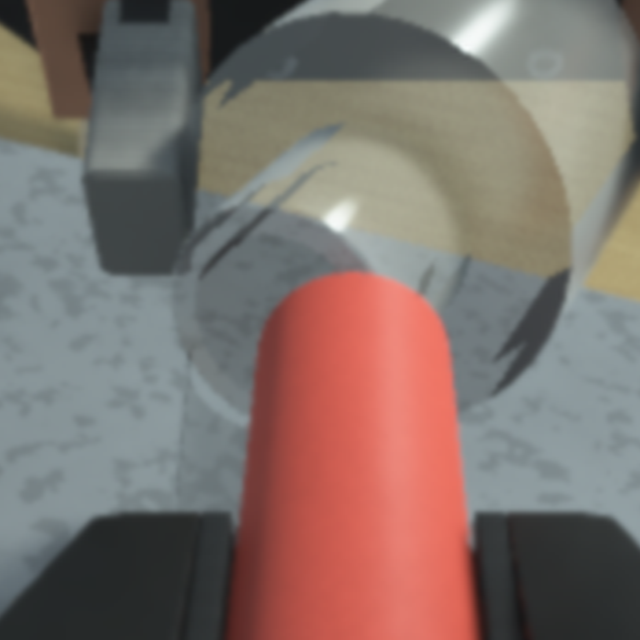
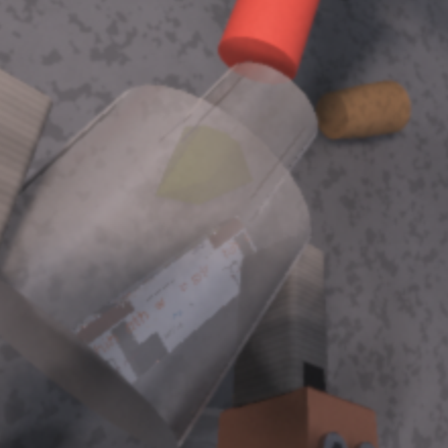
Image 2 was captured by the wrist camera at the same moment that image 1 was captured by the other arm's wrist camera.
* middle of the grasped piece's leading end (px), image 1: [279, 324]
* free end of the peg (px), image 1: [353, 362]
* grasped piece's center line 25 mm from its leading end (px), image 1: [382, 216]
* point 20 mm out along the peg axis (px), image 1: [353, 256]
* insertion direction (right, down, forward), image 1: [0.00, 0.63, -0.78]
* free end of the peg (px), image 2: [257, 61]
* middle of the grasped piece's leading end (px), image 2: [270, 106]
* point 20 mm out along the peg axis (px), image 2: [223, 154]
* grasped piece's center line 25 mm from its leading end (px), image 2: [191, 199]
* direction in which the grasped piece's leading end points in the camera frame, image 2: [0.49, -0.61, 0.63]
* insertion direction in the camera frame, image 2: [0.26, -0.85, 0.47]
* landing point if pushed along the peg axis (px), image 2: [279, 78]
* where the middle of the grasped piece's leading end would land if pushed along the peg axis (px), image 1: [276, 361]
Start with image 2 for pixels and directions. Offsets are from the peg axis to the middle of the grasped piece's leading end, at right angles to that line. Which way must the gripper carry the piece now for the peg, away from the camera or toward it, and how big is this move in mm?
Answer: Toward the camera, 3.5 mm.
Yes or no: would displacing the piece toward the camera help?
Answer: Yes
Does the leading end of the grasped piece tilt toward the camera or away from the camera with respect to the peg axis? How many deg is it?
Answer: 12 degrees away
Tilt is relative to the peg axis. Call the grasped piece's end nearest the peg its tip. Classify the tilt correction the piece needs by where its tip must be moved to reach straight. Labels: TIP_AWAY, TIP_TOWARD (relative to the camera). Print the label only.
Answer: TIP_TOWARD
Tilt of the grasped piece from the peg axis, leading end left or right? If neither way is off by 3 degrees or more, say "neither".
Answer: right
